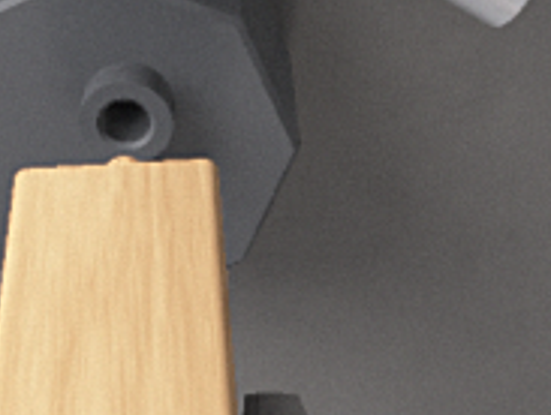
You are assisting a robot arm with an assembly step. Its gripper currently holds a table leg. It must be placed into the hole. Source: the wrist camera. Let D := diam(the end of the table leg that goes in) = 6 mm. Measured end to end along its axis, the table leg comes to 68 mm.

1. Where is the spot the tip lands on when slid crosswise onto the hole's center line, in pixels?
(119, 164)
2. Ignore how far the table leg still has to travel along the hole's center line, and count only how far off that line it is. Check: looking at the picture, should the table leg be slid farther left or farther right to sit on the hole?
Farther left
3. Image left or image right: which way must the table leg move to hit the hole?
Image left
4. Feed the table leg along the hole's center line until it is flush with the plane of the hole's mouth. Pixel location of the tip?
(130, 132)
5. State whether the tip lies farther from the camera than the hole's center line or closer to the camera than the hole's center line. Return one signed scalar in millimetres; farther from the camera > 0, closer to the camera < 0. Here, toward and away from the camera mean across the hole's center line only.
1.4
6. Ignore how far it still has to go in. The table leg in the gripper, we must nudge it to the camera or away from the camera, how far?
To the camera, 1.4 mm.
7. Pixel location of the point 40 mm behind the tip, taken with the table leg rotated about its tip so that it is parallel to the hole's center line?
(100, 356)
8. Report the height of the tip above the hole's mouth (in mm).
11.9 mm
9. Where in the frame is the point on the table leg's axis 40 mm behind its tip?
(122, 357)
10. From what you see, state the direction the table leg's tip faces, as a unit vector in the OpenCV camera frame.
[-0.07, -0.56, 0.83]
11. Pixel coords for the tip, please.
(124, 173)
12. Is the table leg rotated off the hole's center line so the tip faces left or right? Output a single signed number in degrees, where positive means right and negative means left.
-4
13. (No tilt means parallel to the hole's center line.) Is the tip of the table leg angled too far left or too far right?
Too far left
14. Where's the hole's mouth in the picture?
(125, 124)
